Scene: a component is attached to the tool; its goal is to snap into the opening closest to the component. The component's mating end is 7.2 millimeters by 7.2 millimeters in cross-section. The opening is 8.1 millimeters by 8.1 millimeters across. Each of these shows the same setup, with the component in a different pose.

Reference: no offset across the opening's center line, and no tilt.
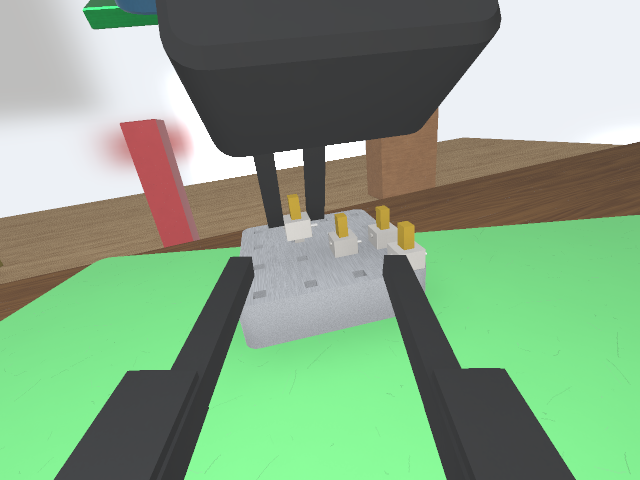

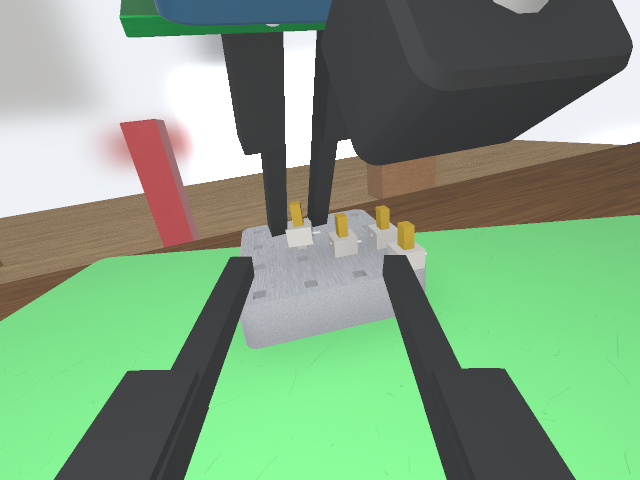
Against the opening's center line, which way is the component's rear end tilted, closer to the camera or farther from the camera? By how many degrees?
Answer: farther, 2 degrees

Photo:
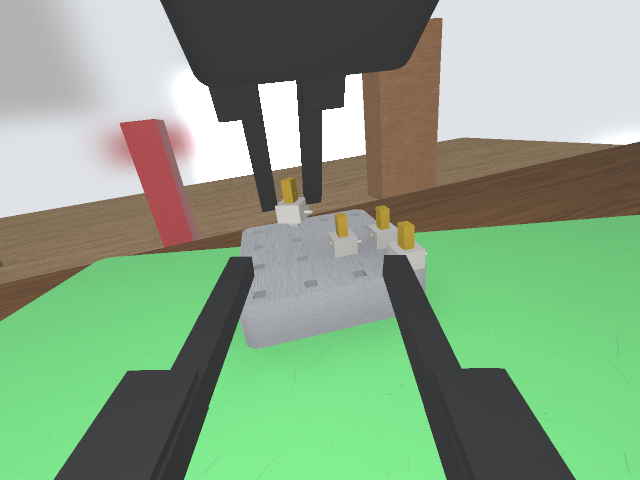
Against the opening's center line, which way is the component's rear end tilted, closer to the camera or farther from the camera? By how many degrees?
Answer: closer, 1 degree

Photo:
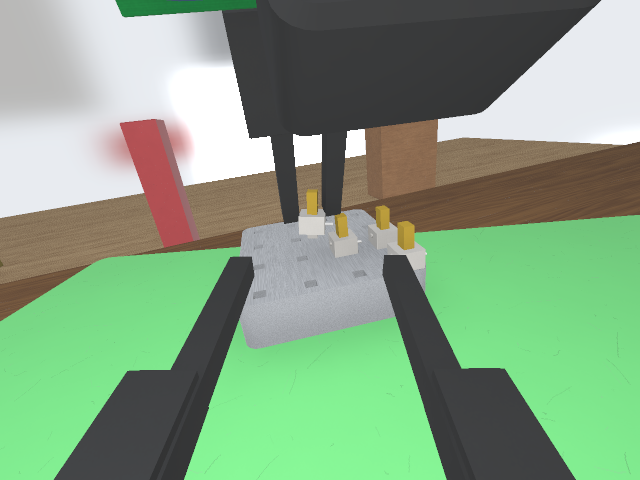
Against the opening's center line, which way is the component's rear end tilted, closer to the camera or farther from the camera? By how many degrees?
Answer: farther, 1 degree
